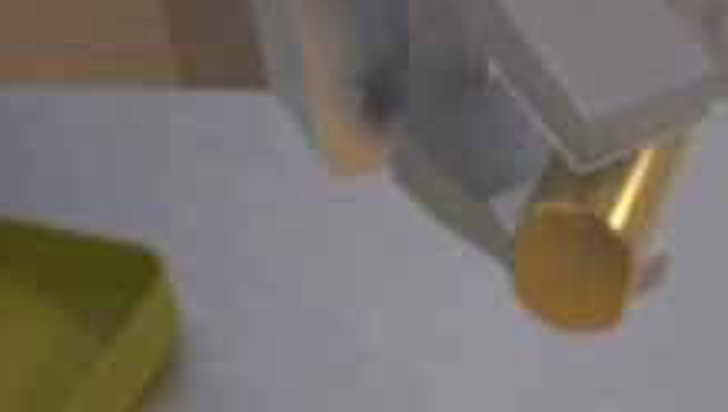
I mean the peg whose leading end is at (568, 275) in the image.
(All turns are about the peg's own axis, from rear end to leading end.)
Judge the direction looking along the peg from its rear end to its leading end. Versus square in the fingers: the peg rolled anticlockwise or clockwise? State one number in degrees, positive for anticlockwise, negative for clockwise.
1
